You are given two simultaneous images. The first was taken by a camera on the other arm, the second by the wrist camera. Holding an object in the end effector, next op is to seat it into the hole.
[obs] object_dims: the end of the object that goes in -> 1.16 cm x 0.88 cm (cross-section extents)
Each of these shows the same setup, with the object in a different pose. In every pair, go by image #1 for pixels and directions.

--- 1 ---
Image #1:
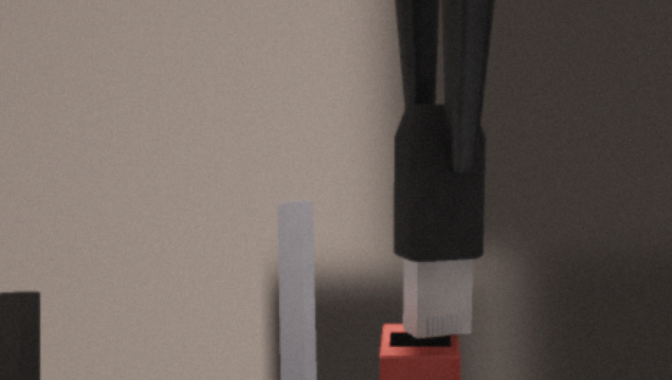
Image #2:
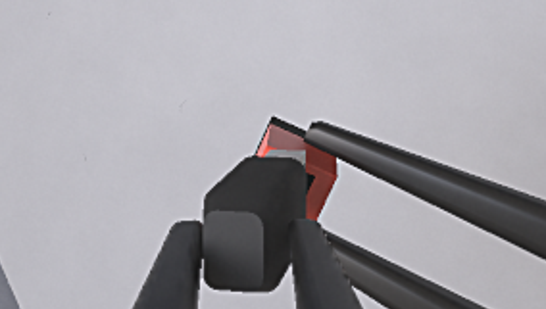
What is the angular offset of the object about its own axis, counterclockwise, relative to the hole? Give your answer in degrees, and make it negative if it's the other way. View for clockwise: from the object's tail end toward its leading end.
24

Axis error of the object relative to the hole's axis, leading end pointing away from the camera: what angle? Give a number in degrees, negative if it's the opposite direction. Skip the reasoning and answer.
-10

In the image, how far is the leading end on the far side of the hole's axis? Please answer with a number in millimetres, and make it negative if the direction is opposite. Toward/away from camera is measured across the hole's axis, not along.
1.0

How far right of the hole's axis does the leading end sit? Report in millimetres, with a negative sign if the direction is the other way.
3.3

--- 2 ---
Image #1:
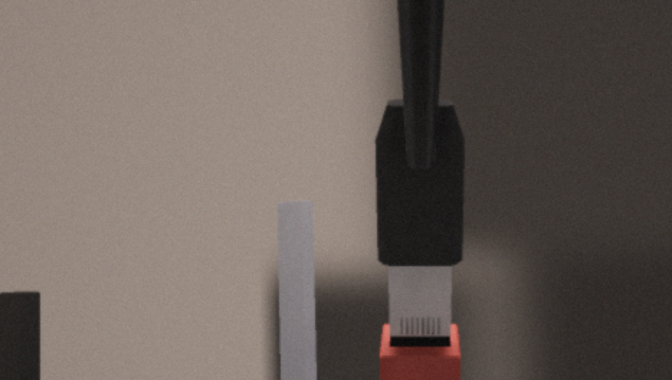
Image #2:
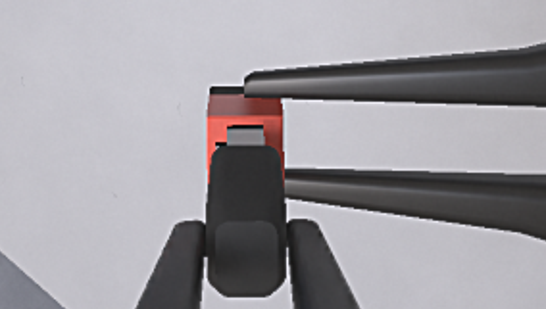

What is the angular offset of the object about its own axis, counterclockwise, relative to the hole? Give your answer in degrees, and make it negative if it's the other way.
0

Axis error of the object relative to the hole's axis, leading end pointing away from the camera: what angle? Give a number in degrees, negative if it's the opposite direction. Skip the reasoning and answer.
0

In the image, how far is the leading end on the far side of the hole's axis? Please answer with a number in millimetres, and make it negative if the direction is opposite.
0.0

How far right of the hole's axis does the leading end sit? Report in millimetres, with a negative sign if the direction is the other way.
0.0

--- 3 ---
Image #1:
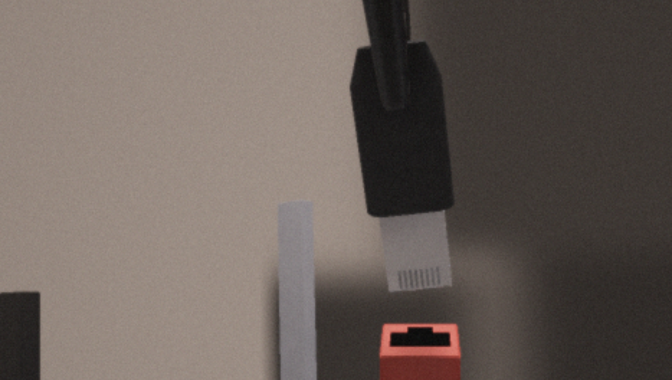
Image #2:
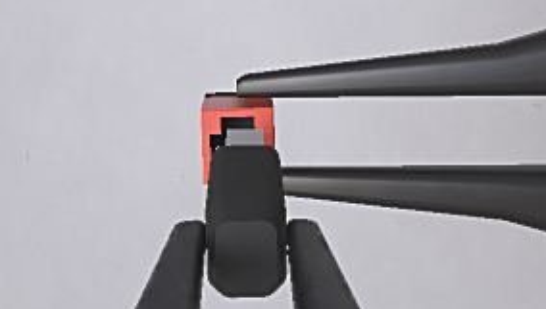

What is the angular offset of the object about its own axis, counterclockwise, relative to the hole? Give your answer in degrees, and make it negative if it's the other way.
0

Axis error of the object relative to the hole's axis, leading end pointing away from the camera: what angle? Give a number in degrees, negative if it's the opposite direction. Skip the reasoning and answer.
0

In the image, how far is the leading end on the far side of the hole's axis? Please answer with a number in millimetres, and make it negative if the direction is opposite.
-1.4

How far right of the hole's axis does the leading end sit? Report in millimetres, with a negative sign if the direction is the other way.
0.1

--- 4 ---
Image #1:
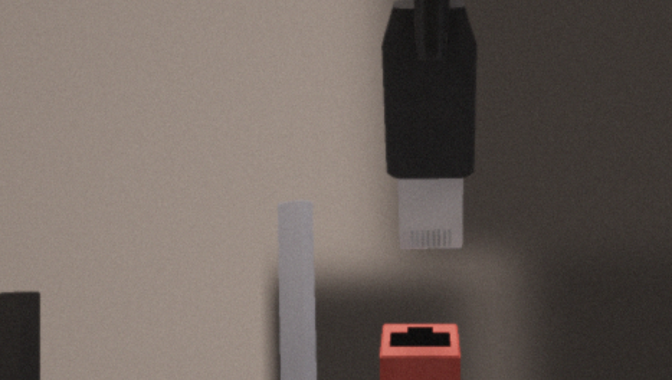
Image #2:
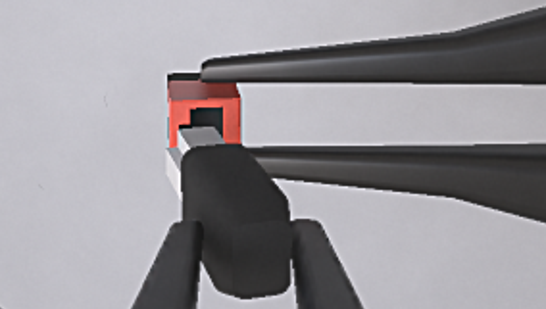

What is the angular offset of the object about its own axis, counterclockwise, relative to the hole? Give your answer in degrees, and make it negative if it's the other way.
0

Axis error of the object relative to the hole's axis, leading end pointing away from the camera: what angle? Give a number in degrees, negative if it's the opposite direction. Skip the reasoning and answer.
9

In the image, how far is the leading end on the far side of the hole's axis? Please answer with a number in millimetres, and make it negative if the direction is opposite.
3.2

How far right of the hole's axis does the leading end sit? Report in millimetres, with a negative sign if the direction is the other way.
2.0

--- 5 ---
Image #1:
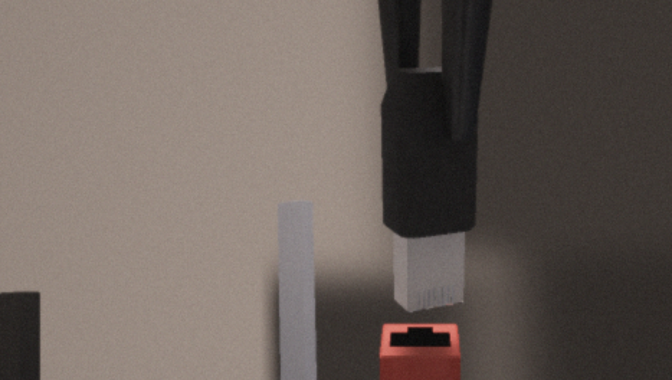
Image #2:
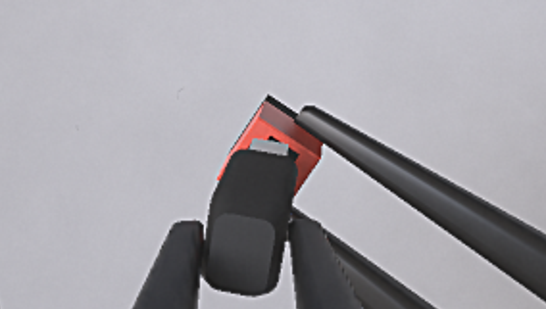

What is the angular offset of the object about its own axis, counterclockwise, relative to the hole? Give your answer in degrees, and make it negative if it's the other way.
24

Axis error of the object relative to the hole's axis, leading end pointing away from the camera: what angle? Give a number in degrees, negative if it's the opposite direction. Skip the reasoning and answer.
0

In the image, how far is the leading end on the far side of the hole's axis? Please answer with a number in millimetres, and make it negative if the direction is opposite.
0.8

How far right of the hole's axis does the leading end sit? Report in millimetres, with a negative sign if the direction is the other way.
1.6
